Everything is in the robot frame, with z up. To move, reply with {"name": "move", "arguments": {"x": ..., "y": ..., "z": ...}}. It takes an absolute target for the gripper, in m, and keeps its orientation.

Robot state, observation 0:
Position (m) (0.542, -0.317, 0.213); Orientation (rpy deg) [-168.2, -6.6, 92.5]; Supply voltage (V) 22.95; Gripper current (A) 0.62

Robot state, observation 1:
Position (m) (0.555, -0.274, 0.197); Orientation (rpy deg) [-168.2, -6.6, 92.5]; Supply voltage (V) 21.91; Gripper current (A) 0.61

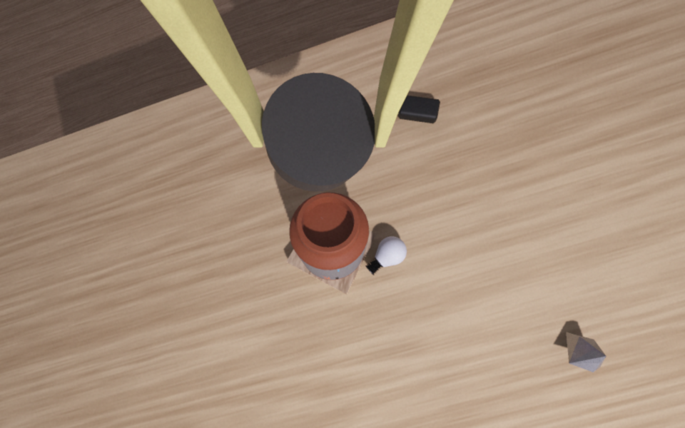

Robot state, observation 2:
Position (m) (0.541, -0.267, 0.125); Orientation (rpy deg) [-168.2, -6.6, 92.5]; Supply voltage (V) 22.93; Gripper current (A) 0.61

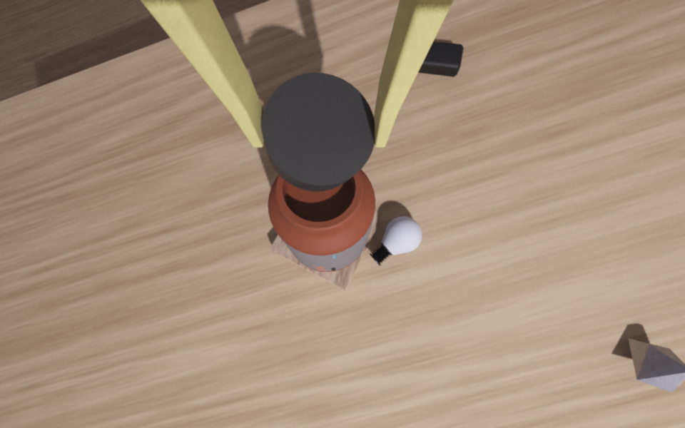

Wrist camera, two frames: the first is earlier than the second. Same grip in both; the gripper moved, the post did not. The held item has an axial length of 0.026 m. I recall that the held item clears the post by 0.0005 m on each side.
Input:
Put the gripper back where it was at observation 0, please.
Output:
{"name": "move", "arguments": {"x": 0.542, "y": -0.317, "z": 0.213}}
